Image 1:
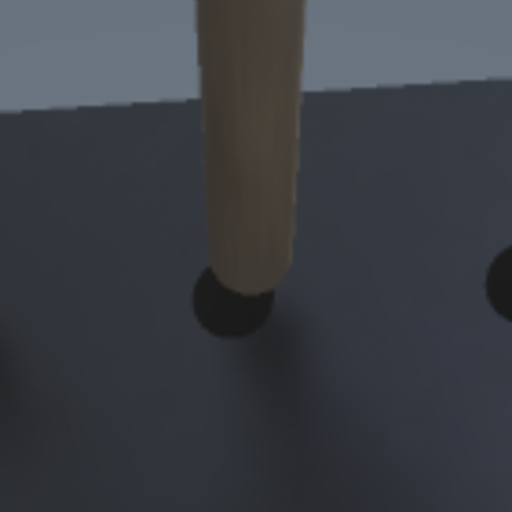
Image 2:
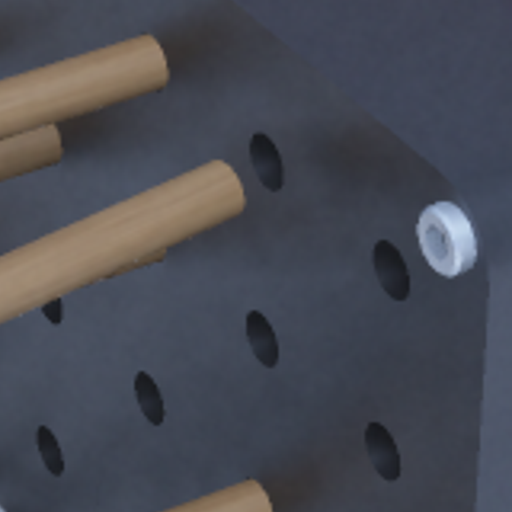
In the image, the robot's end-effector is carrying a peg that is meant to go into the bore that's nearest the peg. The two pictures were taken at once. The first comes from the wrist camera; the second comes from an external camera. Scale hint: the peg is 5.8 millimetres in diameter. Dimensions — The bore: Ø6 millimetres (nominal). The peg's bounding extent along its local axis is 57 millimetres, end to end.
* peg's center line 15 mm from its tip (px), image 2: (101, 244)
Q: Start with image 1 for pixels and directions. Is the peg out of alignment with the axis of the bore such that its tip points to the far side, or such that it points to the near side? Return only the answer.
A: far side
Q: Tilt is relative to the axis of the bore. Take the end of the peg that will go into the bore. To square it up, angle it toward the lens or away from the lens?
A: Toward the lens
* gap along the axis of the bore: 6.0 mm
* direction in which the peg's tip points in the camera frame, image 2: [0.83, -0.33, 0.45]
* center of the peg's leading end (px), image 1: (250, 252)
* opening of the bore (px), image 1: (232, 298)
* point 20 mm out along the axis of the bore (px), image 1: (192, 137)
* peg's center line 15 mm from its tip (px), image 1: (250, 128)
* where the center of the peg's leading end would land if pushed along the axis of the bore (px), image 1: (259, 294)
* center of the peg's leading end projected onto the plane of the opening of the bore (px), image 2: (277, 170)
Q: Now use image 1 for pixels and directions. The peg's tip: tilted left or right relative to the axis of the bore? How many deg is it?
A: left, 6°
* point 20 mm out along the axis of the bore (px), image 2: (89, 221)
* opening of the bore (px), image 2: (266, 161)
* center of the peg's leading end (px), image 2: (225, 188)
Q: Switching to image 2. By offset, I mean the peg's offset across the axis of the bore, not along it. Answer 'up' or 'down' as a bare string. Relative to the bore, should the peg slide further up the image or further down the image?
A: up
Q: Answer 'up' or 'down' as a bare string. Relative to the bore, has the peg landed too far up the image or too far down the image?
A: down
